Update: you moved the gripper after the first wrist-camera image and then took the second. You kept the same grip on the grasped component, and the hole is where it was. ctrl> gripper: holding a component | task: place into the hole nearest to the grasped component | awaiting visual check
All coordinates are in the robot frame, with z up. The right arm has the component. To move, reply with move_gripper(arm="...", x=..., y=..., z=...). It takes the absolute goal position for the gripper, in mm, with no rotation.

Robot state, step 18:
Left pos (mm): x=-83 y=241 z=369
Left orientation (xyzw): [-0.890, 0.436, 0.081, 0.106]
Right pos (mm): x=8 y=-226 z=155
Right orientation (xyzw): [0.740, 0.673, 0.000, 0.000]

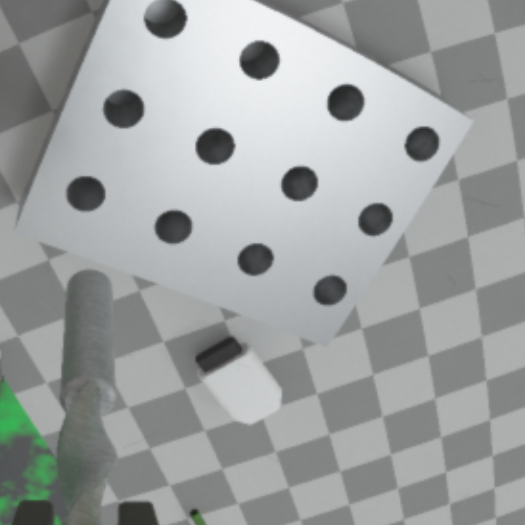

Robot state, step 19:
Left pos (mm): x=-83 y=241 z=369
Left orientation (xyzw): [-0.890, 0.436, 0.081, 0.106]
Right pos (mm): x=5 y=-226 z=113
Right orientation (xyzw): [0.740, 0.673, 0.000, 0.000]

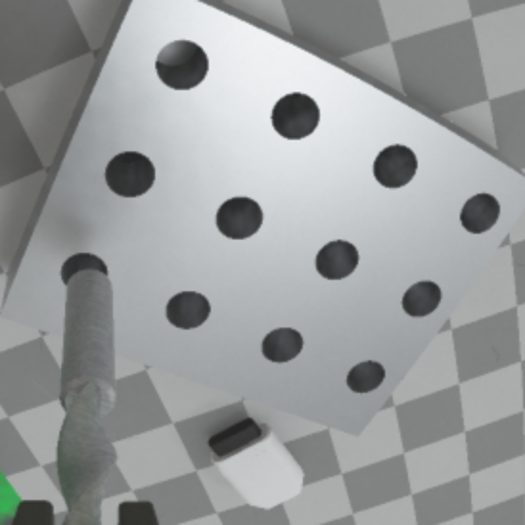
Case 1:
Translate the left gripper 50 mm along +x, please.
move_gripper(arm="left", x=-33, y=241, z=369)
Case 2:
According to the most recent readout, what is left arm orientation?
[-0.890, 0.436, 0.081, 0.106]
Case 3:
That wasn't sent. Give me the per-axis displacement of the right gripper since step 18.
x=-3 y=0 z=-42
